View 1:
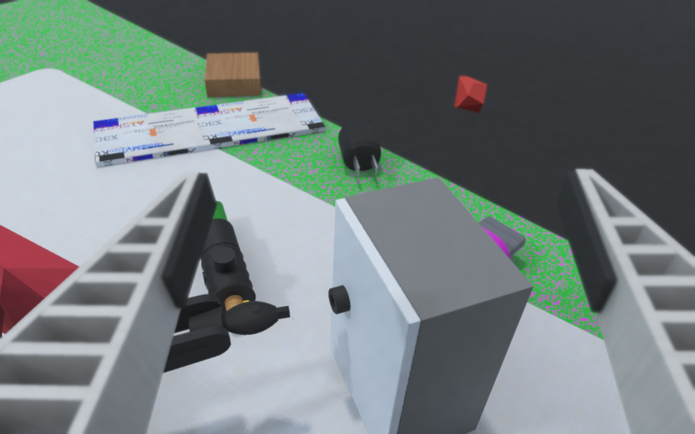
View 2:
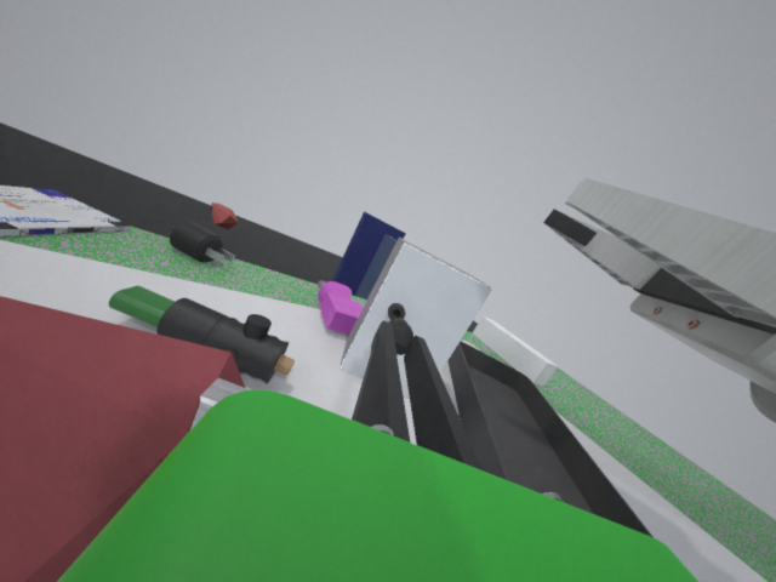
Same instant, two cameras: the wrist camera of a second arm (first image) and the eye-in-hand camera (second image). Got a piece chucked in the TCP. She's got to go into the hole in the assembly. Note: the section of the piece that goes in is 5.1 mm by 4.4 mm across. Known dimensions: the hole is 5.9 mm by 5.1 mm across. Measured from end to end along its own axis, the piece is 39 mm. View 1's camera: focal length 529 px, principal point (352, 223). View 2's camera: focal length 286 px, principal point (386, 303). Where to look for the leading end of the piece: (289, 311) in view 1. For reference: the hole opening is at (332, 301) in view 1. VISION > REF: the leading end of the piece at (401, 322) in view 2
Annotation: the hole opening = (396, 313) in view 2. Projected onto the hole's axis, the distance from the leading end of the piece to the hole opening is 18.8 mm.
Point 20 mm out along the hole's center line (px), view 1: (286, 314)
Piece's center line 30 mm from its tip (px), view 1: (213, 323)
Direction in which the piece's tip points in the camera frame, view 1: [0.97, -0.12, 0.20]
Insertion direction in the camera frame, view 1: [0.93, -0.21, 0.31]
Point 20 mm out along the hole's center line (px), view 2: (398, 325)
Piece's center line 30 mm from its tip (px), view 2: (397, 341)
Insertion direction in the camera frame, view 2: [-0.03, -0.29, 0.96]
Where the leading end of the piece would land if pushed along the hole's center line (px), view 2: (399, 311)
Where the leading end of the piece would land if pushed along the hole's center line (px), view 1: (333, 299)

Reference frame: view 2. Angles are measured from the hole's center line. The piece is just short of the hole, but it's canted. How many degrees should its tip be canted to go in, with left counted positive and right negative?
+7°

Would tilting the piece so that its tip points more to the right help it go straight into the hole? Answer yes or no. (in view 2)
no

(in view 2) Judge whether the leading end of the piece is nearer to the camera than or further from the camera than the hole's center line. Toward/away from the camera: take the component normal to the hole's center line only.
Nearer

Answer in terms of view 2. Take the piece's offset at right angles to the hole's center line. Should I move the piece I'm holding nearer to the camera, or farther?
I should move it farther.

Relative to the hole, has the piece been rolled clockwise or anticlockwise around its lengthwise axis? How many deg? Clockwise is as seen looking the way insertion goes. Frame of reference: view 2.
Unclear from this view: probably between 12° clockwise and 23° anticlockwise. I'd look again from closer, or from another side.

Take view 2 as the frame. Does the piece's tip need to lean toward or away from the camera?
It needs to lean toward the camera.

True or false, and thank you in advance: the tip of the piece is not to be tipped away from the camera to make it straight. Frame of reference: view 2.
True

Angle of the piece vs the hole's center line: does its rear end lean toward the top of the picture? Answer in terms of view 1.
Yes

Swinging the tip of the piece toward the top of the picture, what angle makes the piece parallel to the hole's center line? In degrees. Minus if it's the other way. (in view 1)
+6
